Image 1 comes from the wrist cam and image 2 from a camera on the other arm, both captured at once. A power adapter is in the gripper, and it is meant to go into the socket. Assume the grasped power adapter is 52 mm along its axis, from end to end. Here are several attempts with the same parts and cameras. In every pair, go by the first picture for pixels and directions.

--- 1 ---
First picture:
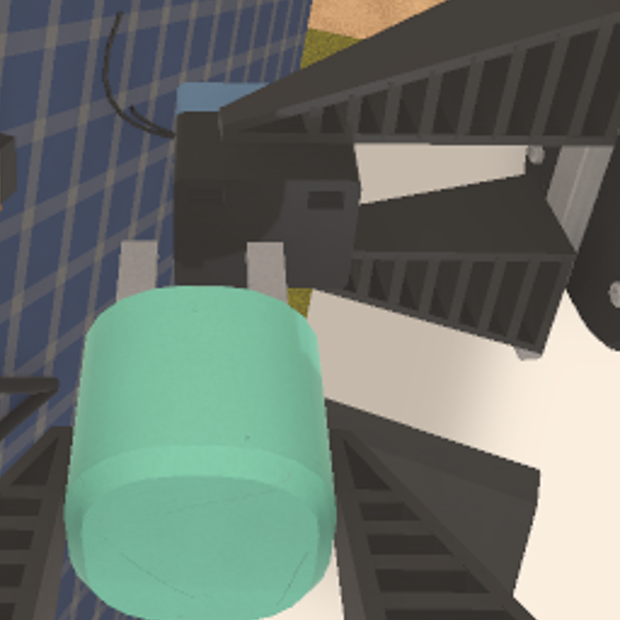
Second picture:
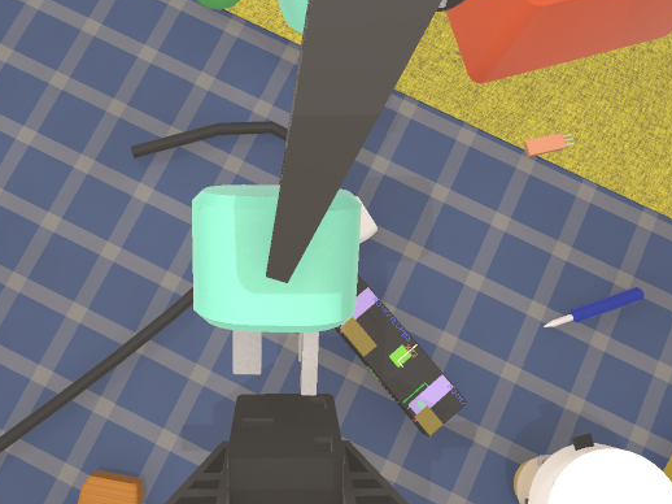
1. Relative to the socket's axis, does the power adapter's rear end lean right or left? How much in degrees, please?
0 degrees

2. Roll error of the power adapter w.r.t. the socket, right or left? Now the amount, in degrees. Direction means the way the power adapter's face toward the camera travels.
0 degrees

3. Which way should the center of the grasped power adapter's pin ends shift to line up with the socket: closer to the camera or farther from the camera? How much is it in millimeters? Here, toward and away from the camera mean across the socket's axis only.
closer, 2.9 mm

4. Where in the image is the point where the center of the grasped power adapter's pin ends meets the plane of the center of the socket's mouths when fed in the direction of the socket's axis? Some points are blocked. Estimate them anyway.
[202, 248]

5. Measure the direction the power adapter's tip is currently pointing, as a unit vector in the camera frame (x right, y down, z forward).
[0.01, -0.60, 0.80]

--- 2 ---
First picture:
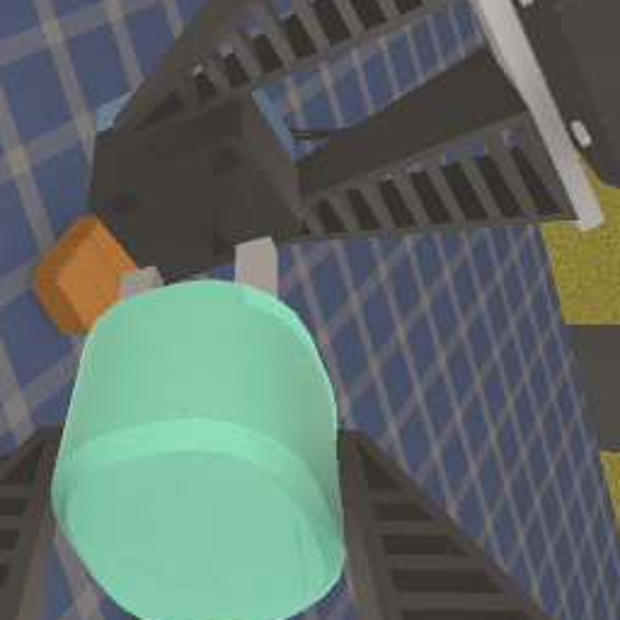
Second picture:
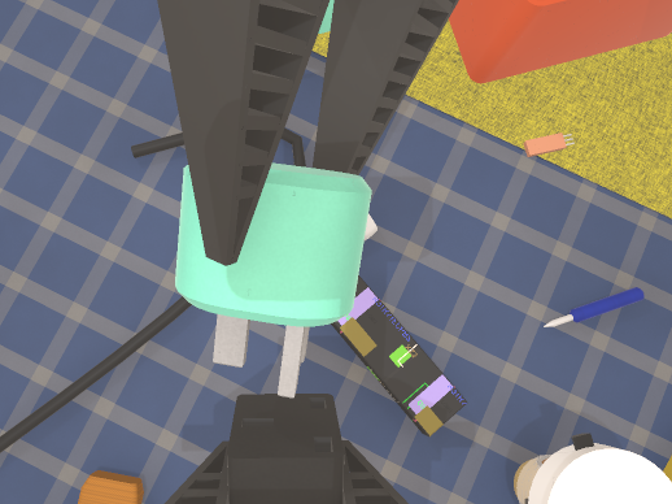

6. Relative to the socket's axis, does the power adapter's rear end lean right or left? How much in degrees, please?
left, 4 degrees

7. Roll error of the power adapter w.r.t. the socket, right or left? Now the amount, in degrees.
right, 8 degrees

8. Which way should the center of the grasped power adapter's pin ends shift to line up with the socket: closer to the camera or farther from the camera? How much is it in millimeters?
closer, 6.0 mm

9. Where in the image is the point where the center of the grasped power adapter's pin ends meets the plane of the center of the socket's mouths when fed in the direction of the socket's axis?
[217, 238]

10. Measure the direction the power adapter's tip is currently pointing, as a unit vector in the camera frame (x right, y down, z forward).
[0.08, -0.50, 0.86]

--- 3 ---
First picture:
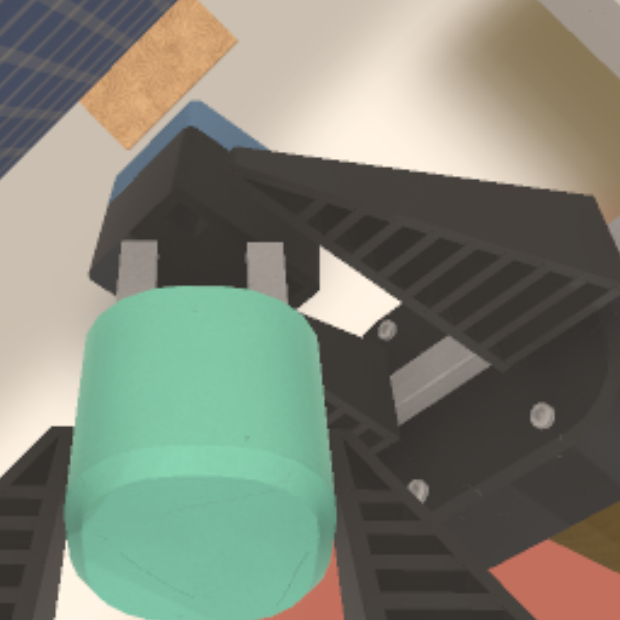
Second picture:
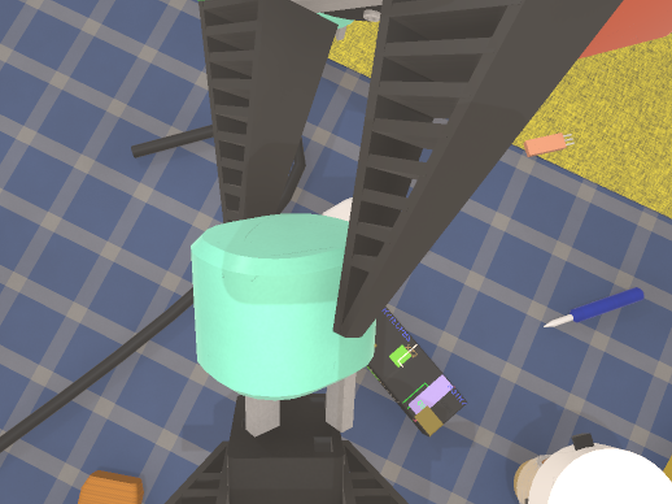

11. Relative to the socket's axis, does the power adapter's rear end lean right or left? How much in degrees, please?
right, 6 degrees

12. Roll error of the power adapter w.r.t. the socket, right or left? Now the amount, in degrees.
left, 38 degrees

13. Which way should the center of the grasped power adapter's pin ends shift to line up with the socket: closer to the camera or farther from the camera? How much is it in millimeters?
0.0 mm

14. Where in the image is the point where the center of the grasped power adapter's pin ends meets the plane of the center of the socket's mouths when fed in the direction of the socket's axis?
[202, 281]

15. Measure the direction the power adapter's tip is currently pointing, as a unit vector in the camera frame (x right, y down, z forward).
[0.01, -0.60, 0.80]

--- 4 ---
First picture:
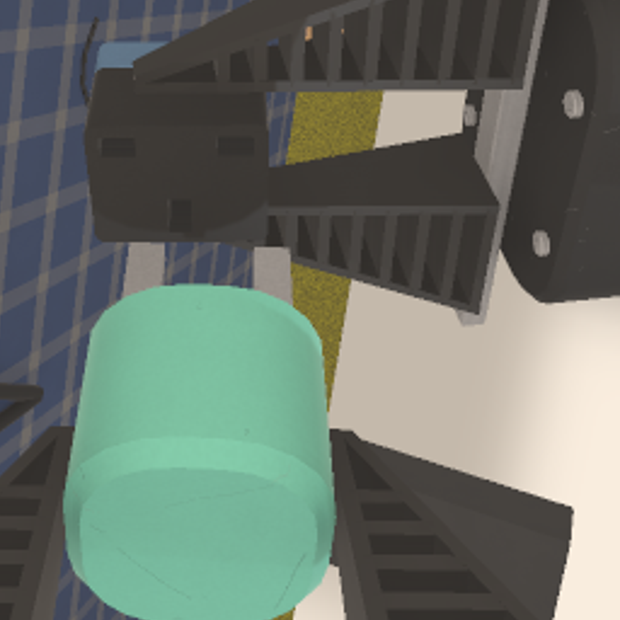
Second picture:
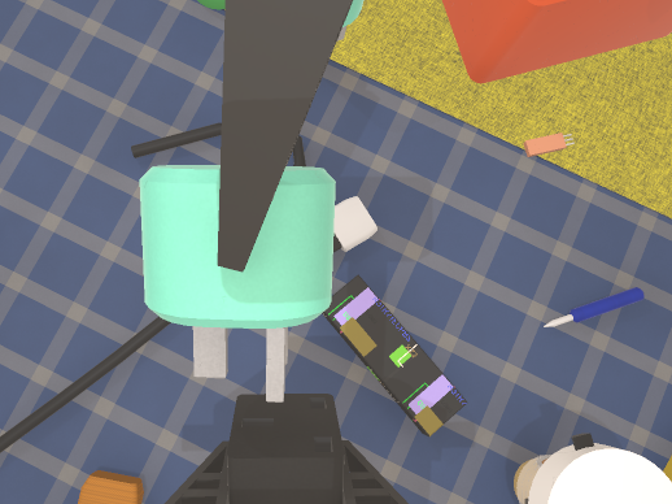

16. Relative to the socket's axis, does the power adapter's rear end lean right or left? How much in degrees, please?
left, 1 degree

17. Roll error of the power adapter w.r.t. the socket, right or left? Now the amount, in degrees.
right, 2 degrees

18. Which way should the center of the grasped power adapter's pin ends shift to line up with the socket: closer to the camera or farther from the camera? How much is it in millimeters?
closer, 11.0 mm

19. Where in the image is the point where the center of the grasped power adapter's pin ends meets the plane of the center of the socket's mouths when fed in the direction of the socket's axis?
[209, 230]

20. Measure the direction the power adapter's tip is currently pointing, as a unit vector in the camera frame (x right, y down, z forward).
[0.04, -0.57, 0.82]

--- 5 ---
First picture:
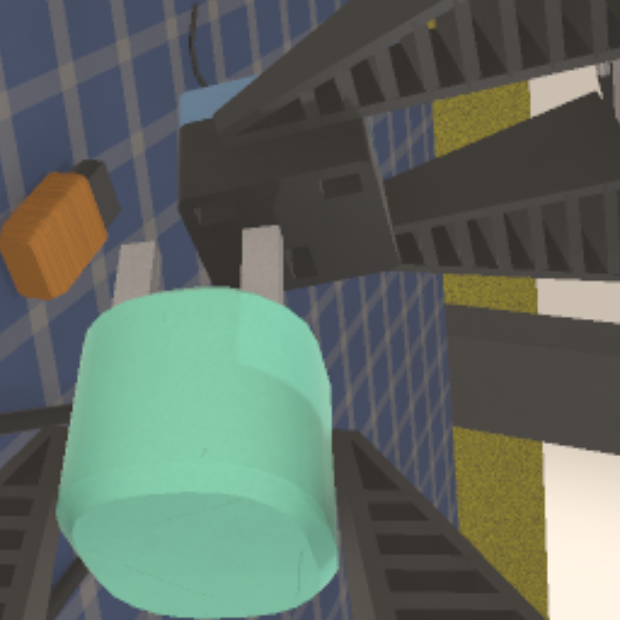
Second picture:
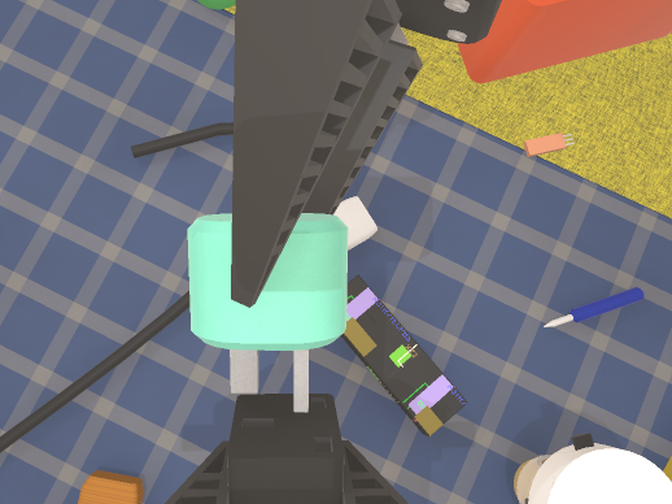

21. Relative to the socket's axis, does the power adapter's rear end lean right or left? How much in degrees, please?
left, 4 degrees

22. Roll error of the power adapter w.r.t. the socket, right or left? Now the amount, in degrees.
right, 3 degrees

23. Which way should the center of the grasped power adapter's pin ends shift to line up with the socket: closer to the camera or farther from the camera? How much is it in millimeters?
closer, 7.9 mm

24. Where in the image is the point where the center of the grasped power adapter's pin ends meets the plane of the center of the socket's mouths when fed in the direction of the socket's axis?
[214, 269]

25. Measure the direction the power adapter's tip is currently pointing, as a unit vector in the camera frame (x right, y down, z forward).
[0.06, -0.66, 0.75]

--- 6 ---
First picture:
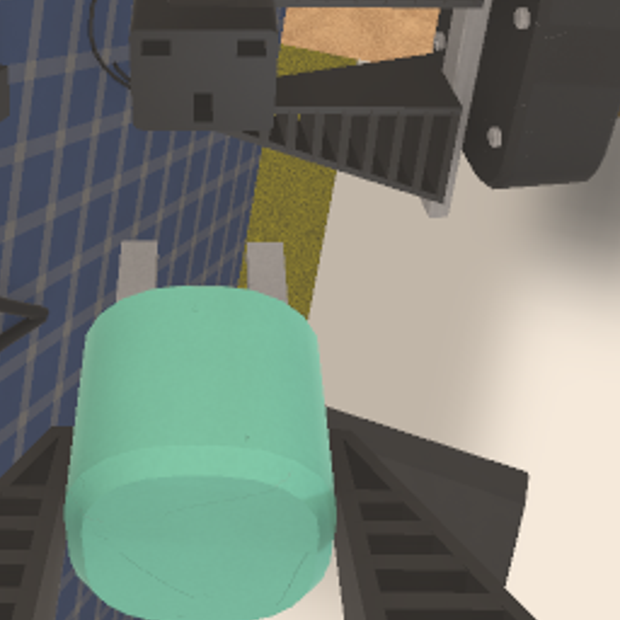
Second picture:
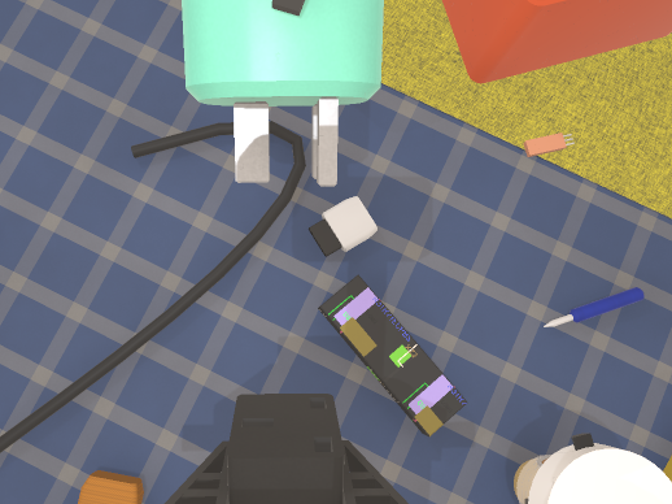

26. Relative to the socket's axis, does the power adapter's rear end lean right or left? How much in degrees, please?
0 degrees

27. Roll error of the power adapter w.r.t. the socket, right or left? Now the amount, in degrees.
0 degrees

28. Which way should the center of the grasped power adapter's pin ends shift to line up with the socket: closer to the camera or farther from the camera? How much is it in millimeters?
0.0 mm

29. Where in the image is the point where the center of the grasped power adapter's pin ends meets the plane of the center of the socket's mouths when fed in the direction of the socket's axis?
[203, 82]

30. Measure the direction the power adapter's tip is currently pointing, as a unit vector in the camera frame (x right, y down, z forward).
[0.01, -0.60, 0.80]
